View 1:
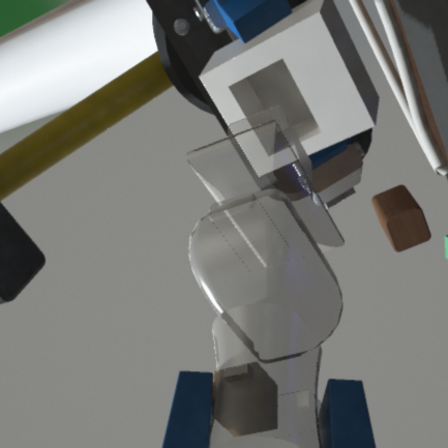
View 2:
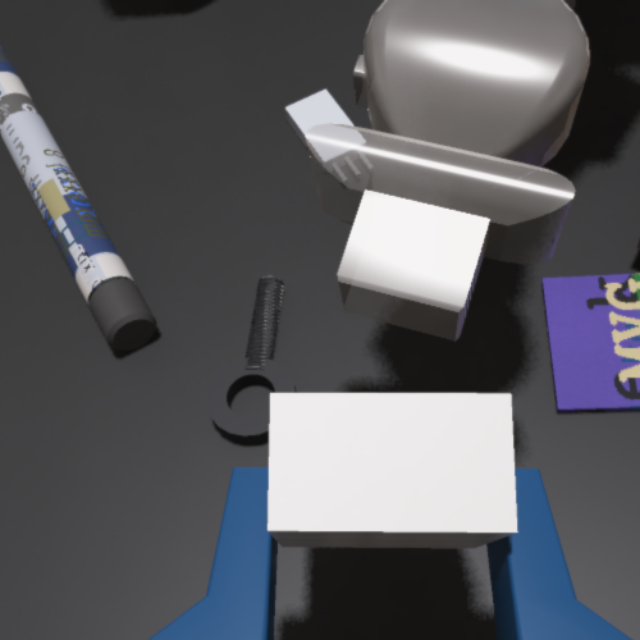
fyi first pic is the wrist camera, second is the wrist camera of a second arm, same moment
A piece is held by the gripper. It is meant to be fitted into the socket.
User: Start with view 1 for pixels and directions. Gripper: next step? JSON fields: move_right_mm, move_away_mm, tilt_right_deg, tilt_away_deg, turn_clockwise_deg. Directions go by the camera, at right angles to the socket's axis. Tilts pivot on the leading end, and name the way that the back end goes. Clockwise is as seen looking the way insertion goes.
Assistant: {"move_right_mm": -1.6, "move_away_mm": -0.5, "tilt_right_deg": -13, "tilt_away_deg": -11, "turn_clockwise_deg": -6}
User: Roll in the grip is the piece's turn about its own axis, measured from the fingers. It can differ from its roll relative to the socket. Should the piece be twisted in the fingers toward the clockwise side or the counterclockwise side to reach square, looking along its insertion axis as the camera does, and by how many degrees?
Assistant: the clockwise side, 29 degrees
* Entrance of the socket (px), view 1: [275, 109]
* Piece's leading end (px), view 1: [270, 141]
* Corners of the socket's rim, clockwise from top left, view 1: [228, 86], [282, 58], [322, 132], [268, 156]
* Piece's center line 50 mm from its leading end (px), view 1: [268, 332]
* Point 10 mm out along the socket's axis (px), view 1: [267, 128]
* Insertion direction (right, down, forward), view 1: [0.22, -0.62, 0.75]
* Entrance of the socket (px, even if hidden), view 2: [388, 413]
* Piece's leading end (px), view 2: [398, 312]
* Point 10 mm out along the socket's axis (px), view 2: [387, 340]
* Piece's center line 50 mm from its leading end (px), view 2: [494, 6]
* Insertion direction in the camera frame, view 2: [-0.01, 0.97, -0.24]
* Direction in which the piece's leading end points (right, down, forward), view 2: [-0.31, 0.92, -0.22]
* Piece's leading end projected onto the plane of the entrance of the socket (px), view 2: [400, 415]
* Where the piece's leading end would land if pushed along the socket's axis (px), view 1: [281, 114]
